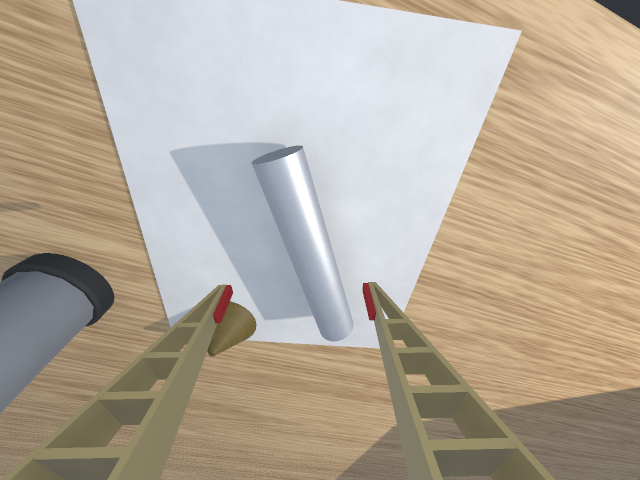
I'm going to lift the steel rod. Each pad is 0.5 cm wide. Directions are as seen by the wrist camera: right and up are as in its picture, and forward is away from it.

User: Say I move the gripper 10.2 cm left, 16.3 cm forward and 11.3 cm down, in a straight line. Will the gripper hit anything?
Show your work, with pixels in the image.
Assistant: Path of the gripper's tip: [297, 287] to [222, 358]
Height above the table: 11.9 cm to 3.7 cm
Nothing is in the way.
Answer: No

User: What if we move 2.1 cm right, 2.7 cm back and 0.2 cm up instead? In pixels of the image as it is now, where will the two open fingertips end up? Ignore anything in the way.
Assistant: [262, 297] and [431, 294]

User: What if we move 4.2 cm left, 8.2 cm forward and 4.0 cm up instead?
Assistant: [217, 219] and [293, 218]

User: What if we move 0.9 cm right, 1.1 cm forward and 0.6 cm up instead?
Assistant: [256, 273] and [375, 271]

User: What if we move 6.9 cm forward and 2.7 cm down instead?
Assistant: [265, 306] and [346, 304]
